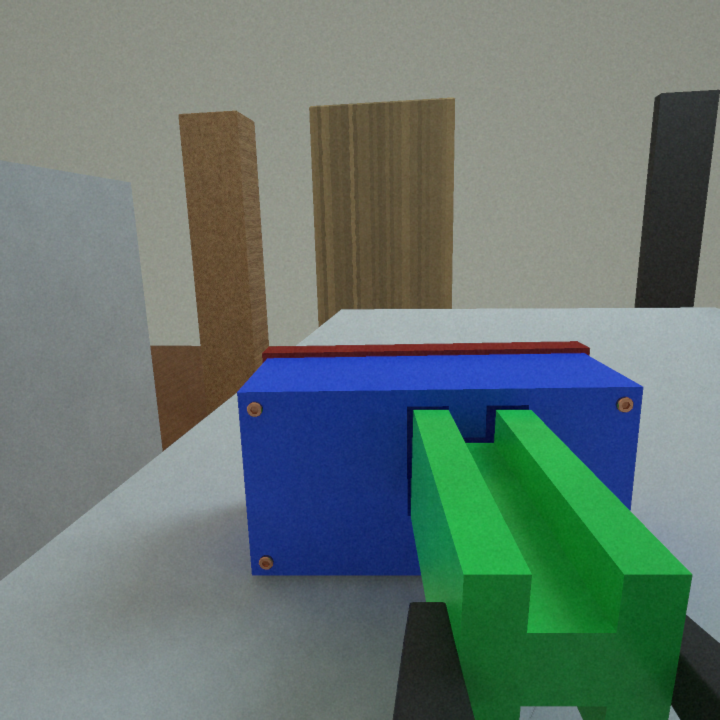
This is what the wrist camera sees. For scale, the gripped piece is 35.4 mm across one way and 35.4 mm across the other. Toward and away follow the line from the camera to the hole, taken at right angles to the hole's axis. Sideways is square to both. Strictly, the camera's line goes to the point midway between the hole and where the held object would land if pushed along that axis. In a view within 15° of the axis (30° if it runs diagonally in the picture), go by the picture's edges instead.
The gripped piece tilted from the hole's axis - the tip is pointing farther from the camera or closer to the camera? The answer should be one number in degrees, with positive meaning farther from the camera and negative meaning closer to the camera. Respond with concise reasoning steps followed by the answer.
If it were straight, the gripped piece would be seen about 26° from end-on
It's seen about 27° from end-on
Its rear end leans 27 - 26 = 1° farther from the camera, so its tip points closer to the camera
=> -1
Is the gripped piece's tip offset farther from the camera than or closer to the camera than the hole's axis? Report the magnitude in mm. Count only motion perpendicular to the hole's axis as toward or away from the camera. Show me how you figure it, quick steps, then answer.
Tip at (469, 464), hole at (466, 462)
Gap along the axis ≈ 7.0 mm
Pushed straight in, it lands at (465, 455)
Its miss has a component of 6.3 px closer to the camera
Scale that way ≈ 2.89 px/mm
Offset = 6.3 / 2.89 = 2.2 mm
=> Closer, 2.2 mm
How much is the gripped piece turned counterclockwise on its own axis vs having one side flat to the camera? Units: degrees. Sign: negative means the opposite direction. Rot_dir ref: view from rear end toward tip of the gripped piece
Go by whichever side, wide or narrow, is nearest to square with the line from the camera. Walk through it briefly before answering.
Across its tip, its midline runs from (412, 464) to (527, 464)
Square to the camera, that would run from (417, 488) to (523, 441)
So it's rolled about 26° clockwise
=> -26
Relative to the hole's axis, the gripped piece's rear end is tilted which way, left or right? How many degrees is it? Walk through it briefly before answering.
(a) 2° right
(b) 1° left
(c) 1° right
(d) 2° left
Tip at (469, 464)
50 mm back along its center line: (516, 563)
If it were straight, that would be at (509, 563)
The difference has a component of 6.9 px right
At about 4.69 px/mm, that's 6.9 / 4.69 = 1.5 mm
Its rear end leans asin(1.5 / 50) = 2° that way, so its tip points left
=> a
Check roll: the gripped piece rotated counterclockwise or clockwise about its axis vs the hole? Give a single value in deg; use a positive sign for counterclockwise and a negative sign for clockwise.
-1
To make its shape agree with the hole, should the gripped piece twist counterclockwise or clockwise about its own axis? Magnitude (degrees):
Counterclockwise, 1°
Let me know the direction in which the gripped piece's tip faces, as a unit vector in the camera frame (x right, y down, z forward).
[0.00, -0.23, 0.97]
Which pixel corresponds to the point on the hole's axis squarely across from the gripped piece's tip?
(470, 471)
